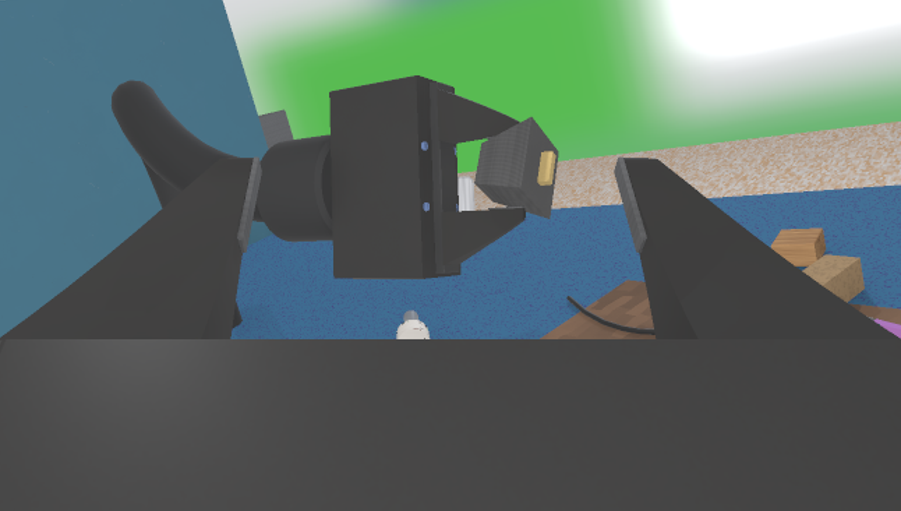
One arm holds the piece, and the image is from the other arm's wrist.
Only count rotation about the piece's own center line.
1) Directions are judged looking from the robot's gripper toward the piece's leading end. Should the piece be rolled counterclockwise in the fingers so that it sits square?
No
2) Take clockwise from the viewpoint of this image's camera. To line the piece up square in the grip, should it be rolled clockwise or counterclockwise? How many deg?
23° counterclockwise
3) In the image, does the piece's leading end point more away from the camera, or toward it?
Toward
